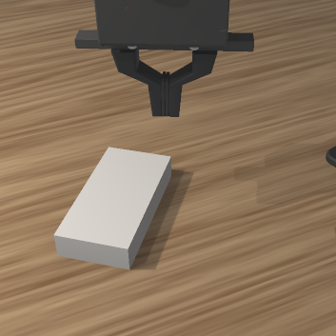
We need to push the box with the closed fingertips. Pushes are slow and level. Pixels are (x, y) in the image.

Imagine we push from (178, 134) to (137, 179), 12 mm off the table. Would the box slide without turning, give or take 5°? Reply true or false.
true
